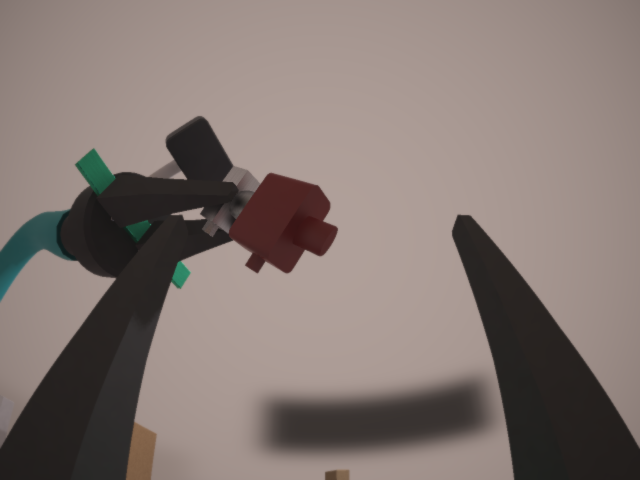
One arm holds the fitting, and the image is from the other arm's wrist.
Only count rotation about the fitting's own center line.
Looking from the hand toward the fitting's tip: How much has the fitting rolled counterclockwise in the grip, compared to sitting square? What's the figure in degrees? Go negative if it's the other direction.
-16
